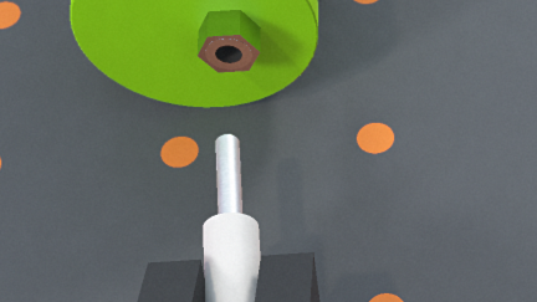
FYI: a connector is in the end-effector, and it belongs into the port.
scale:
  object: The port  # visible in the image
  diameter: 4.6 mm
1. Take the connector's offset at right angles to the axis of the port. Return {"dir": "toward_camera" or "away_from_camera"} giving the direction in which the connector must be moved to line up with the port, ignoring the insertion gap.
{"dir": "toward_camera"}
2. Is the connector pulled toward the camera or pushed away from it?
pushed
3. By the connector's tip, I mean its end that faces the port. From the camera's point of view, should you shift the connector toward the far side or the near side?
The near side
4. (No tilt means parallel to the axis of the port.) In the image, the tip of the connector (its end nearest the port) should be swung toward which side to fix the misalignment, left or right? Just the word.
right
